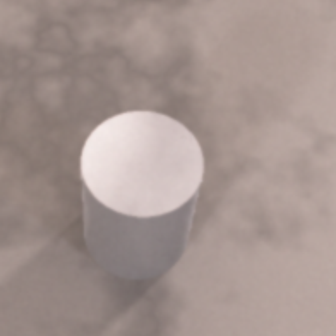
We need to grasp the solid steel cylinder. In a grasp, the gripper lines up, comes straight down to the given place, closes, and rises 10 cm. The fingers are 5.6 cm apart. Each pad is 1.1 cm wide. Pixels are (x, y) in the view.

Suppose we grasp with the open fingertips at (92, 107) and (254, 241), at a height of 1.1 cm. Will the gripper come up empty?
Yes.
